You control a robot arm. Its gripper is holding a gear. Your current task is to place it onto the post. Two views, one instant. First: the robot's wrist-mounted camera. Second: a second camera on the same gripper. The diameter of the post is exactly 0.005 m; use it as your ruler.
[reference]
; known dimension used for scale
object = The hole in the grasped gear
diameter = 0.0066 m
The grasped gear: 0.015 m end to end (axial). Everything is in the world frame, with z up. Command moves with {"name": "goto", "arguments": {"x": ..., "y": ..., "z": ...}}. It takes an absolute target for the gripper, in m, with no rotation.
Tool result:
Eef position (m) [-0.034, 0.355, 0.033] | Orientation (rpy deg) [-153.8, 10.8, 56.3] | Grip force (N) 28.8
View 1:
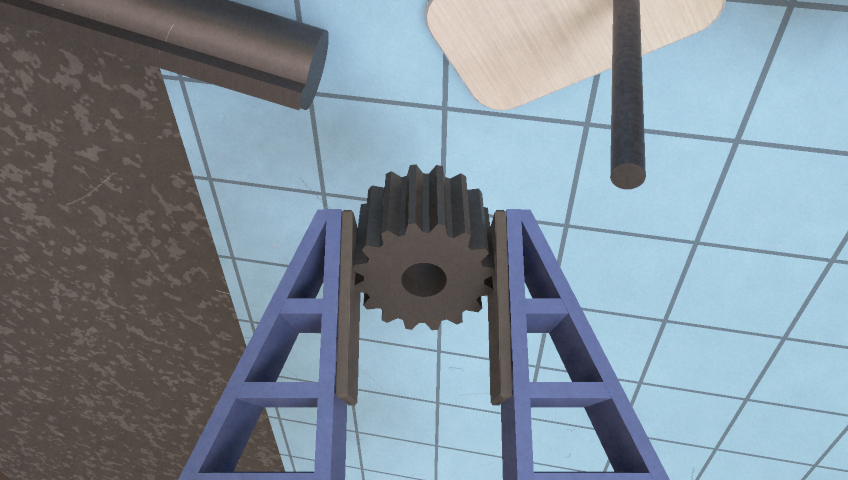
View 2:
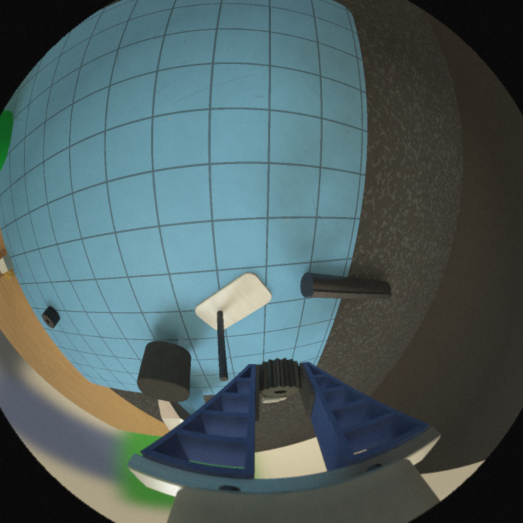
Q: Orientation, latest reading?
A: [-153.8, 10.8, 56.3]

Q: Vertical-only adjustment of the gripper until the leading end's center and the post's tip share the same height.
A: {"name": "goto", "arguments": {"x": -0.034, "y": 0.355, "z": 0.030}}

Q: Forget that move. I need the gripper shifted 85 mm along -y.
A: {"name": "goto", "arguments": {"x": -0.034, "y": 0.270, "z": 0.033}}
